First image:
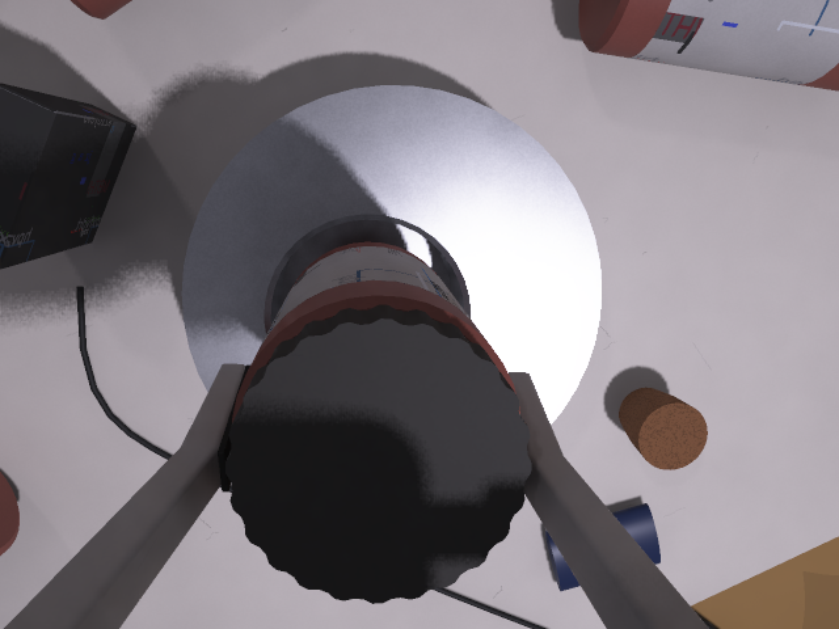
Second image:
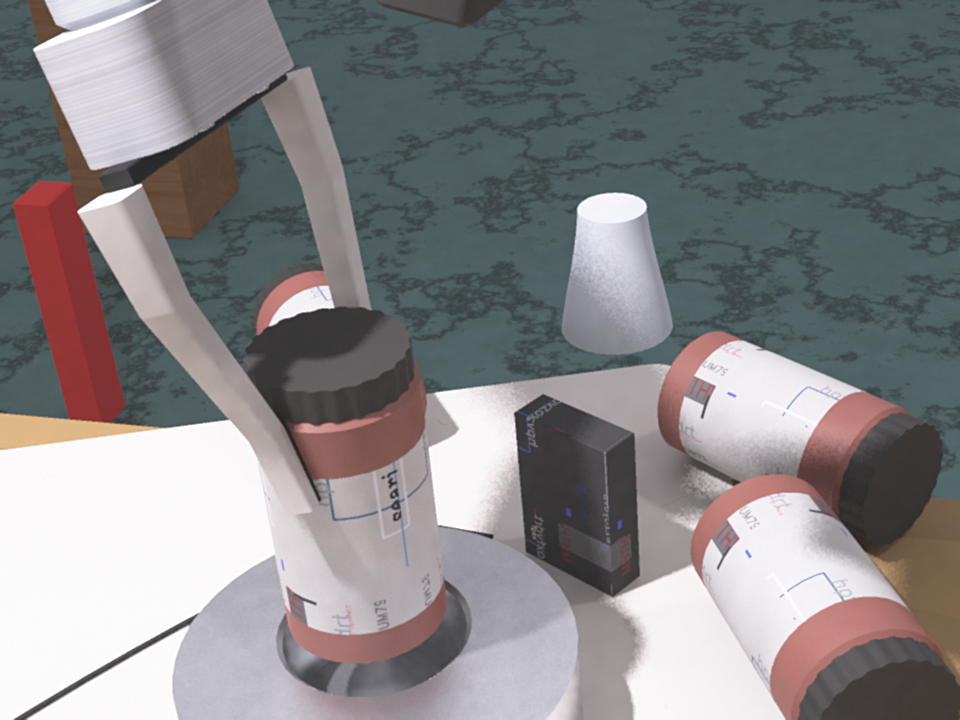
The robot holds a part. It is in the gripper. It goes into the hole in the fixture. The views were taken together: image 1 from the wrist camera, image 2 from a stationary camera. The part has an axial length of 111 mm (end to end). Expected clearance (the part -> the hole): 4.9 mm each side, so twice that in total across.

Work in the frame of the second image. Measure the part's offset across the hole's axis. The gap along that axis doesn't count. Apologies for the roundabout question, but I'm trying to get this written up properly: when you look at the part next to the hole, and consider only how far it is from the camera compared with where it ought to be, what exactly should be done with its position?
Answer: Move it closer to the camera
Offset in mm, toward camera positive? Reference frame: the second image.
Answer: -0.7 mm
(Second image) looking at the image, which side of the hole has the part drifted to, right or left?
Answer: left
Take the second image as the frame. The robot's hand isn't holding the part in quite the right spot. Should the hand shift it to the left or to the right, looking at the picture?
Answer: It should shift it to the right.
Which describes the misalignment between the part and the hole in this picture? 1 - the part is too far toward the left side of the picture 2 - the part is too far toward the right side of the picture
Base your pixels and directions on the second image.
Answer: 1
